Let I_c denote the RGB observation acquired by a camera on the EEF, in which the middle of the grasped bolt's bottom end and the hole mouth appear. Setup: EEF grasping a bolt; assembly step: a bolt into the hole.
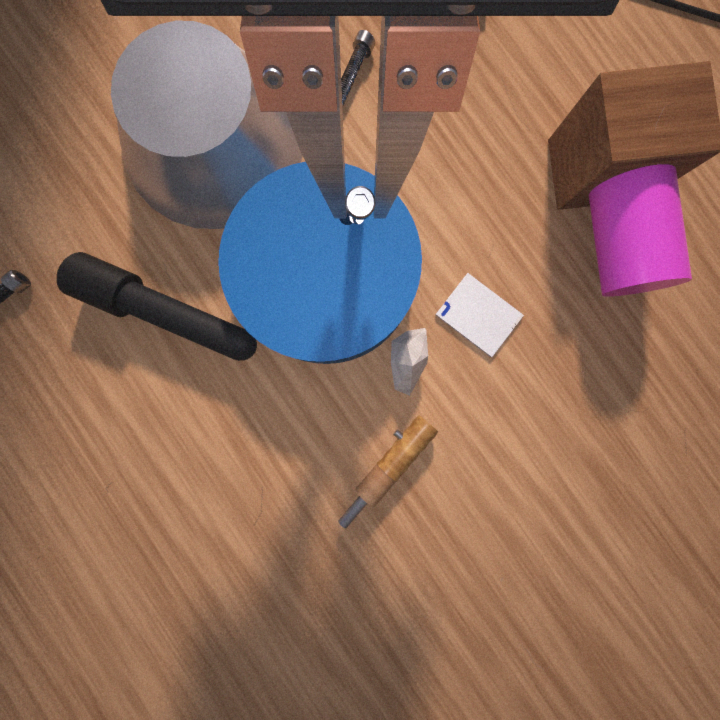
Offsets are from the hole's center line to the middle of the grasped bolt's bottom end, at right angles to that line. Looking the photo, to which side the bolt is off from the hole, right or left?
Right
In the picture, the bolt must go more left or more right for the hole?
More left
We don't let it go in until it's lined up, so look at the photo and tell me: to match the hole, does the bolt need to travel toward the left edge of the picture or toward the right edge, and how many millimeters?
Toward the left edge, 3.9 mm
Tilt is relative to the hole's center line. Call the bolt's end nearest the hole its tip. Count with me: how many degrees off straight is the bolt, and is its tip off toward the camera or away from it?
16 degrees, away from the camera.
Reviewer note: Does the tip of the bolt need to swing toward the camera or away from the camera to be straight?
The tip needs to swing 16° toward the camera.
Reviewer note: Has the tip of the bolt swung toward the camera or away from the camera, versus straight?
The tip has swung 16° away from the camera.
